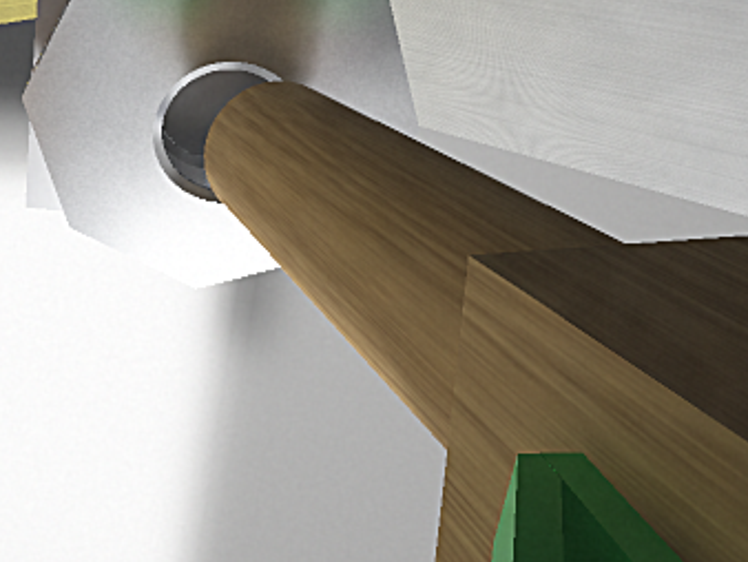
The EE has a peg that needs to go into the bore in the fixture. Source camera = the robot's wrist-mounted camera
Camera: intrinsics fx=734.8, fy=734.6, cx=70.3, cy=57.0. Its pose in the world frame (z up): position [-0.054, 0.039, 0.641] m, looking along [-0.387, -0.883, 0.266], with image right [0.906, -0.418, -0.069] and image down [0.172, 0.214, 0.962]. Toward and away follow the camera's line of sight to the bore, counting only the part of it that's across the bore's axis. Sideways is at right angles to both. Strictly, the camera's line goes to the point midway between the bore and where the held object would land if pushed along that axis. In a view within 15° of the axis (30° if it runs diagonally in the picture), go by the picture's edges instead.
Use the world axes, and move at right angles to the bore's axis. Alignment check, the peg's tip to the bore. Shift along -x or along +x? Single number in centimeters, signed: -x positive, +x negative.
0.52
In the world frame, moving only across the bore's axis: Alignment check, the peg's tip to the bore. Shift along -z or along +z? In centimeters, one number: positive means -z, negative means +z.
-0.36
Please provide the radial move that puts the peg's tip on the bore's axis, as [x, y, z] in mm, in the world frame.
[-5.2, 2.1, 3.6]
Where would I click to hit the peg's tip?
(274, 151)
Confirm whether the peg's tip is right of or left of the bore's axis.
right
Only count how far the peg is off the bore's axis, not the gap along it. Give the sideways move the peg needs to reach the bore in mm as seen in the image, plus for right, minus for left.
-6.7 mm
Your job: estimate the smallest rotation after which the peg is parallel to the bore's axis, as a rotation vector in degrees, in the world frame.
[5, -2, 11]
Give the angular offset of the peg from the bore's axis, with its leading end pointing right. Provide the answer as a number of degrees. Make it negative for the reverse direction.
-12
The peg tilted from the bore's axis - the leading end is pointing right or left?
left
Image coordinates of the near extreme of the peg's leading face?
(245, 89)
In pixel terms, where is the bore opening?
(228, 134)
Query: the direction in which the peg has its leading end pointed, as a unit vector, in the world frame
[-0.54, -0.84, 0.09]
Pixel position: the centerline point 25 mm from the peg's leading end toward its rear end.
(340, 201)
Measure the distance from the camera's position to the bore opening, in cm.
16.1 cm
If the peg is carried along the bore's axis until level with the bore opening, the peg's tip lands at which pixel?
(257, 121)
